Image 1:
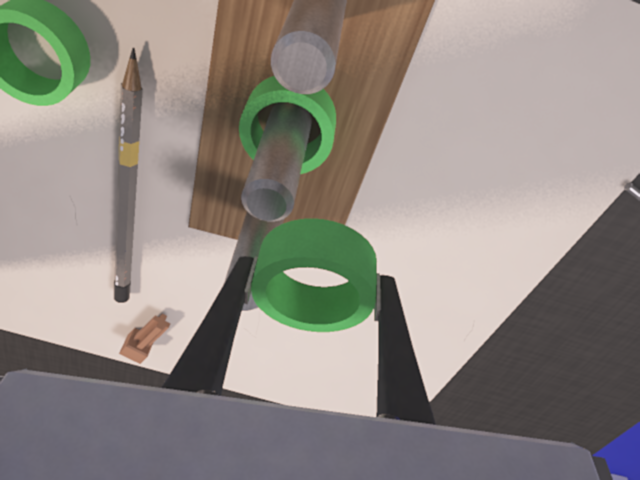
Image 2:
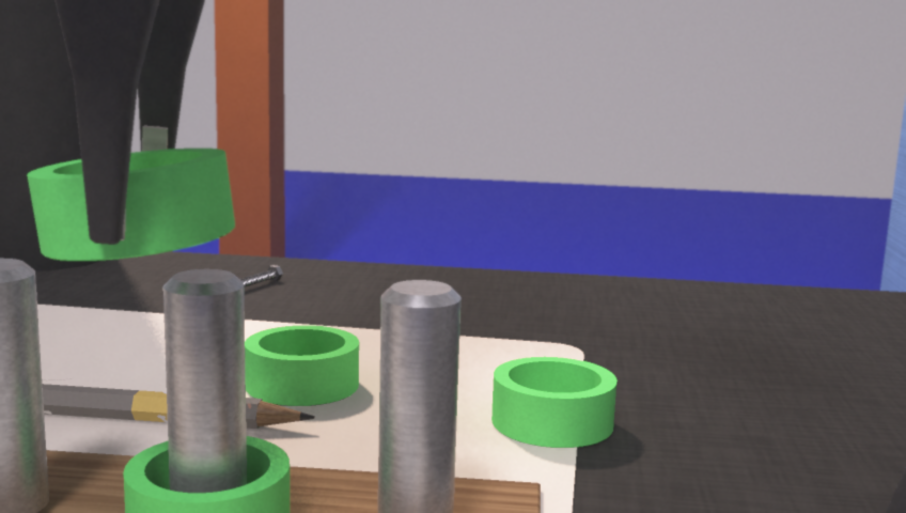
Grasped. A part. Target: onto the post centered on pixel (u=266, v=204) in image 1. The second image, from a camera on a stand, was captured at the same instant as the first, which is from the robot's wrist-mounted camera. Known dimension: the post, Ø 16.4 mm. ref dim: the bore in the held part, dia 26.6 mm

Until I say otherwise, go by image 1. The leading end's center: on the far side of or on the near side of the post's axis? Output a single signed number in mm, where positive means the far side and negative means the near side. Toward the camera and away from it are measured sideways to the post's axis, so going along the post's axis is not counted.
7
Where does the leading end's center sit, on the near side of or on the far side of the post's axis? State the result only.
far side
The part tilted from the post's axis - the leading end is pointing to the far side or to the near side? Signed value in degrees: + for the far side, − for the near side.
-6.6
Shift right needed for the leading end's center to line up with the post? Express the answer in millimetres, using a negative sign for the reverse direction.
-19
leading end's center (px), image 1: (318, 259)
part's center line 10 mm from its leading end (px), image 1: (314, 285)
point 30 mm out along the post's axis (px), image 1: (247, 273)
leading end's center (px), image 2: (140, 238)
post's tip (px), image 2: (203, 276)
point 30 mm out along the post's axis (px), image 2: (200, 131)
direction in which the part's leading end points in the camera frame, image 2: [0.08, 0.97, 0.23]
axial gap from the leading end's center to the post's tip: 12 mm
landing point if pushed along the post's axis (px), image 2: (143, 298)
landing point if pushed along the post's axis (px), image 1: (321, 233)
